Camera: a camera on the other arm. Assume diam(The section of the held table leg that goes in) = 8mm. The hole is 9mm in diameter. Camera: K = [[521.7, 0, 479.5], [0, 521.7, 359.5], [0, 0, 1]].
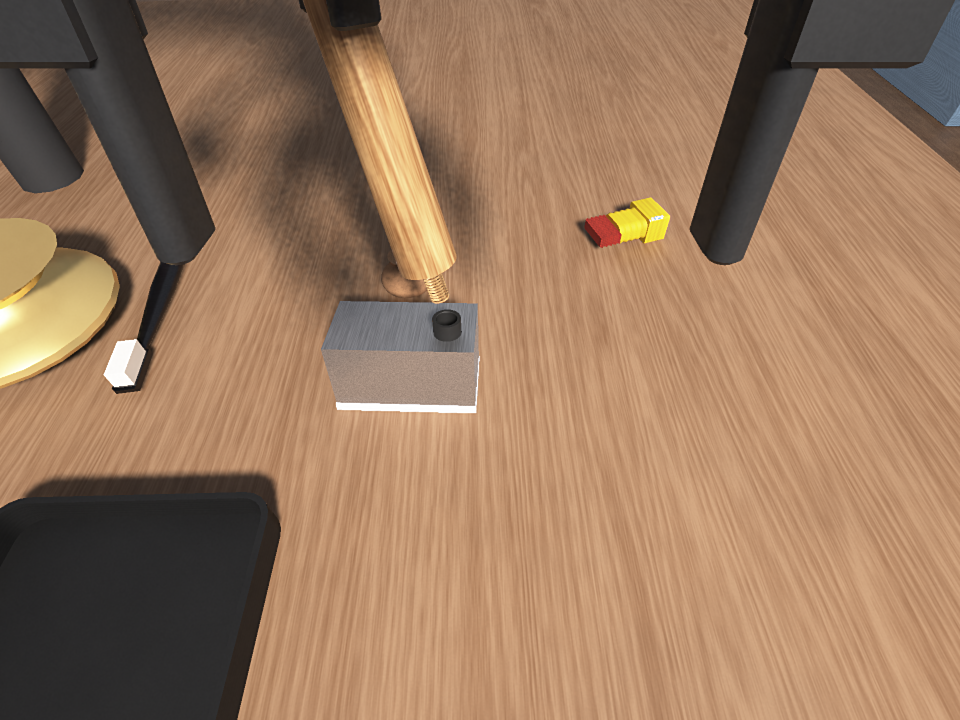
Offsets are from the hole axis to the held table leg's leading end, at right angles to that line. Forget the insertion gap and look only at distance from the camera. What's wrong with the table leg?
Too close to the camera.
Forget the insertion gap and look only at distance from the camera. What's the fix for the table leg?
Move it away from the camera.
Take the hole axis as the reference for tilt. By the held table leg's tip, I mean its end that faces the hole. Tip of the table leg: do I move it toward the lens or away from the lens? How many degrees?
Away from the lens, 5°
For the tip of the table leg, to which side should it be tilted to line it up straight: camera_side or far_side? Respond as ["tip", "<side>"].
["tip", "far_side"]
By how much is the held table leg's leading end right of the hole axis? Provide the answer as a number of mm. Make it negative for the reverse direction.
-1.9
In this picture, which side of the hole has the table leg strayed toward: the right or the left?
It has strayed toward the left.
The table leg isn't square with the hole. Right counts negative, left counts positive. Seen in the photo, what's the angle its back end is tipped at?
13°
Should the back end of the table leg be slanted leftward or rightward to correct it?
It should be slanted rightward.
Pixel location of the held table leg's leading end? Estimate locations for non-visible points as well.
(440, 298)
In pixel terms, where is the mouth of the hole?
(446, 318)
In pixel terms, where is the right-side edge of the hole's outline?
(457, 317)
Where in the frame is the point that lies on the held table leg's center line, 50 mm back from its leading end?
(398, 179)
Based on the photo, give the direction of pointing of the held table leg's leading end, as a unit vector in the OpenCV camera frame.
[0.24, 0.75, 0.61]
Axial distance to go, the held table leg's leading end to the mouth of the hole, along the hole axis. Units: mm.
11.5 mm
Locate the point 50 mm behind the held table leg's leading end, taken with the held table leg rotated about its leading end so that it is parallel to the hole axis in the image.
(430, 179)
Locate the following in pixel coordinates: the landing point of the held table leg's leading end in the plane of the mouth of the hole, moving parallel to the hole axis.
(442, 320)
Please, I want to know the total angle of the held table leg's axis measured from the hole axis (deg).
14°
